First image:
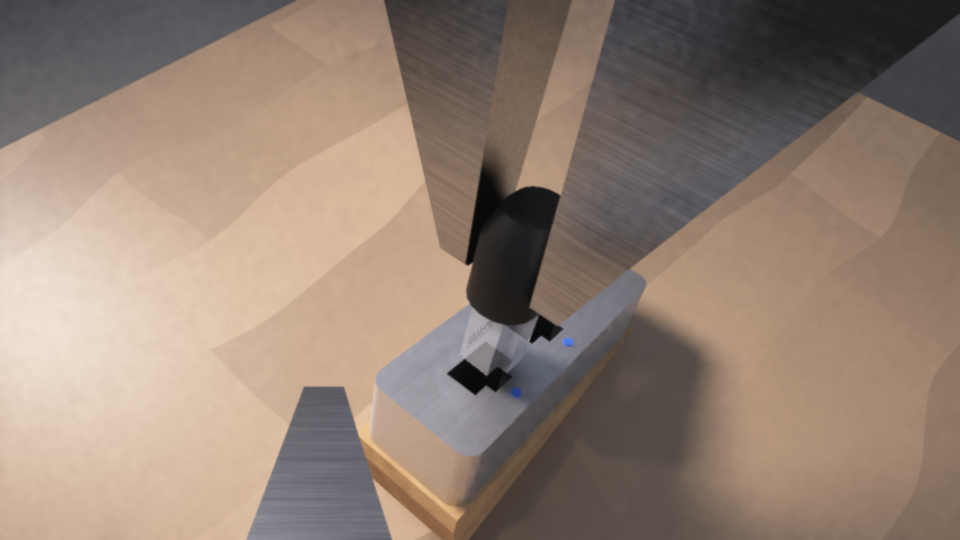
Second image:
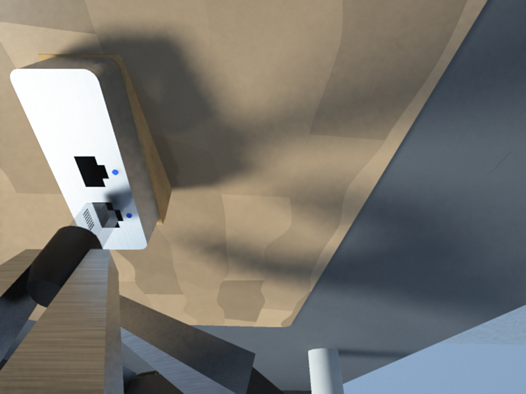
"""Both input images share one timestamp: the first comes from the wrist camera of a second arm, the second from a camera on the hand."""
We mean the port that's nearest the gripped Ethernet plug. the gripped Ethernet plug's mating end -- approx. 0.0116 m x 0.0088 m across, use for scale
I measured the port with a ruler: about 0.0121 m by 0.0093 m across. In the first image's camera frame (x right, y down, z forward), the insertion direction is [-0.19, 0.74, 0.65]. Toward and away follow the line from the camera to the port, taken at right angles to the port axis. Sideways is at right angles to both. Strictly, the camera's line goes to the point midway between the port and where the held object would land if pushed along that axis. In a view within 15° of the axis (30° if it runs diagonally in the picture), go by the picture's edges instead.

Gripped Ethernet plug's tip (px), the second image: [100, 215]
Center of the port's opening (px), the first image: [480, 367]
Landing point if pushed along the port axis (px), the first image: [488, 360]
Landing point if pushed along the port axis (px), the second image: [104, 210]
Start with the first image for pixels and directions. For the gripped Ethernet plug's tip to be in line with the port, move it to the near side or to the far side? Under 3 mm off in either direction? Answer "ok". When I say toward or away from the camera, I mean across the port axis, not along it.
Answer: ok
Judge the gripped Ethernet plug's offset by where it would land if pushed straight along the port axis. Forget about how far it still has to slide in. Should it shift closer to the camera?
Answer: Yes
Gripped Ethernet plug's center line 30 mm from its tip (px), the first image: [530, 227]
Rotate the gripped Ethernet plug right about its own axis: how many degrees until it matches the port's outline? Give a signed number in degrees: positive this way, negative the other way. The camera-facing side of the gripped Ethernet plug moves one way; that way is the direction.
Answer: 0
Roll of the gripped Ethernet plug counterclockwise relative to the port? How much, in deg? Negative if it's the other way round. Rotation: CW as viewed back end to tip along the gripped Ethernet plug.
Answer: 0
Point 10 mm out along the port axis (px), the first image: [490, 331]
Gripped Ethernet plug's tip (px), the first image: [491, 349]
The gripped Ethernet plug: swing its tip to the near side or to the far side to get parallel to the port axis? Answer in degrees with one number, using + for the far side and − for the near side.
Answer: -1
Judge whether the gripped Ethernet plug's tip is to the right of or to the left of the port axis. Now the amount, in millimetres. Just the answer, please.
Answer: Right, 1 mm
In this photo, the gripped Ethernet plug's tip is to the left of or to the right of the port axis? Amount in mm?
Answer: Right, 1 mm
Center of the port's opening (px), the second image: [106, 215]
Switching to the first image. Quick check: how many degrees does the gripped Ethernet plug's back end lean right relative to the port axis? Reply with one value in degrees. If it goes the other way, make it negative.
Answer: +1
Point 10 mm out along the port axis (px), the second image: [94, 233]
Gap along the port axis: 3 mm
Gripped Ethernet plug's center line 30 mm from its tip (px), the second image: [56, 282]
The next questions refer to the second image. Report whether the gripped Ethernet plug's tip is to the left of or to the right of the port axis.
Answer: Left
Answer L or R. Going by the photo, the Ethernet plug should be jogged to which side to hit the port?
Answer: R
